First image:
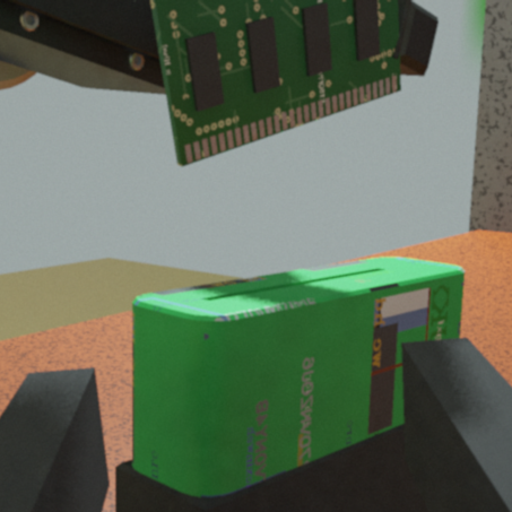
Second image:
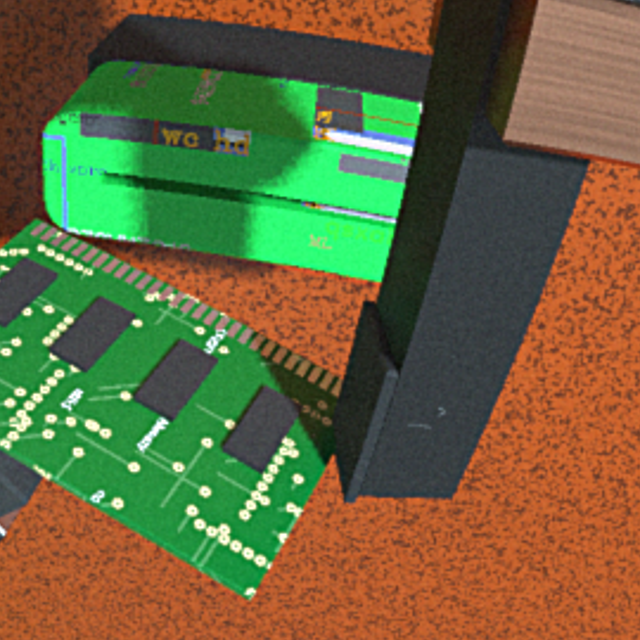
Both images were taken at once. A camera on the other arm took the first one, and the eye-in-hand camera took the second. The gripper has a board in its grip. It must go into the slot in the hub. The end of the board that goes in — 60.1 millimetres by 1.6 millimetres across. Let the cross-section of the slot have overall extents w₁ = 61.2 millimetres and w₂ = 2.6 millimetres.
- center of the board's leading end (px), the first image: (298, 125)
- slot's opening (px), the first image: (303, 282)
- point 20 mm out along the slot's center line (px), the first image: (306, 194)
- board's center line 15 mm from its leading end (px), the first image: (291, 54)
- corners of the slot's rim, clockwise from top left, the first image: (200, 298), (377, 268), (386, 269), (209, 300)
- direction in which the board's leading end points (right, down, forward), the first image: [0.12, 0.88, 0.46]
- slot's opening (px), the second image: (258, 198)
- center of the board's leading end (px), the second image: (194, 301)
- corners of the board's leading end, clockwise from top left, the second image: (41, 220), (361, 389), (358, 395), (41, 227)
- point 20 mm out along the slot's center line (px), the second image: (247, 249)
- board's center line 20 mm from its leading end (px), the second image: (128, 378)
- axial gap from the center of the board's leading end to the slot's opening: 35.0 mm
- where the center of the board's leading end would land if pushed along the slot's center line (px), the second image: (224, 203)
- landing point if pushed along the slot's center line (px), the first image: (292, 287)
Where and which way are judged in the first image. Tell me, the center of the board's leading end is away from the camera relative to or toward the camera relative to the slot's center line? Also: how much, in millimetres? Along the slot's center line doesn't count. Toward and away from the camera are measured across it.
6.2 mm toward
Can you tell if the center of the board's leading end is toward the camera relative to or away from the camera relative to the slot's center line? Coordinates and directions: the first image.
toward
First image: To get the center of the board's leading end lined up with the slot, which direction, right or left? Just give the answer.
right
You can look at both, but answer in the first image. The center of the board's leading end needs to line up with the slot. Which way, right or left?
right
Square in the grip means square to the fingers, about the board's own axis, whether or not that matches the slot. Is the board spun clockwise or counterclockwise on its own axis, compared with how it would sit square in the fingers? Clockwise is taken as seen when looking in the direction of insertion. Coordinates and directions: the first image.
clockwise
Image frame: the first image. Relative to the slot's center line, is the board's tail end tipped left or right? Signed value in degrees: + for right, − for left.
-7
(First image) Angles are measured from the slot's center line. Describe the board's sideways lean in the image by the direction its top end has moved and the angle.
Left, 7°
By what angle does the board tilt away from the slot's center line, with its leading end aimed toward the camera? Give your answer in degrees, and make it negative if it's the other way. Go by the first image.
-17
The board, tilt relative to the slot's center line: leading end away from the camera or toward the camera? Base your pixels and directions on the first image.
away
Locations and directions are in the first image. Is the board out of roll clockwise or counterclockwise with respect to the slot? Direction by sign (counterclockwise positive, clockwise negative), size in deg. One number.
-10
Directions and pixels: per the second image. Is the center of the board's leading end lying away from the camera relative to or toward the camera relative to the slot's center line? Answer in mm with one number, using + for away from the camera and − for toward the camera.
3.0
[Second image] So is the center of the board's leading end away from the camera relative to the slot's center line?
yes
